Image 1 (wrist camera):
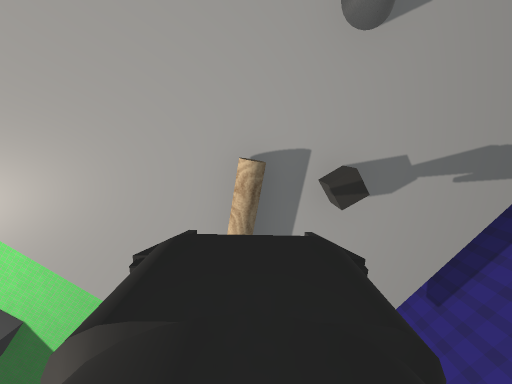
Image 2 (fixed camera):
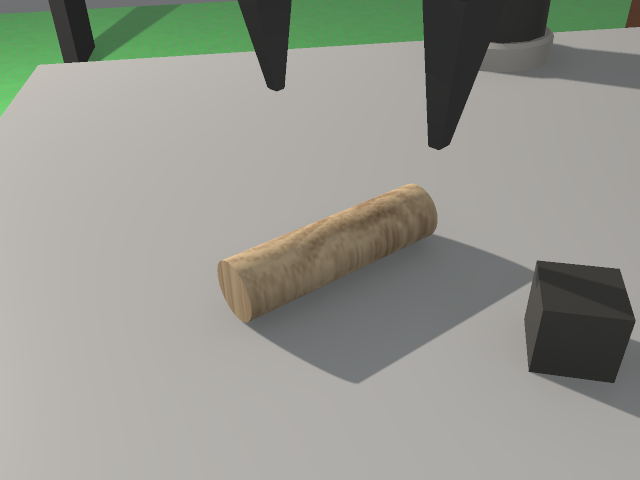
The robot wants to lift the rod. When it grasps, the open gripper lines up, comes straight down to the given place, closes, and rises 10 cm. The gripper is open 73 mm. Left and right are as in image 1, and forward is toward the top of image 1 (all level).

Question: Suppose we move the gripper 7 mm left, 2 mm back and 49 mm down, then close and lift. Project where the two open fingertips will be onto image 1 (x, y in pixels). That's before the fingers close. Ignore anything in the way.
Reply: [203, 212] and [282, 214]

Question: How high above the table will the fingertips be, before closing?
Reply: 24 mm

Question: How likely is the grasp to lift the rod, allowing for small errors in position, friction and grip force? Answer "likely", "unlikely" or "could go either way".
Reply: unlikely
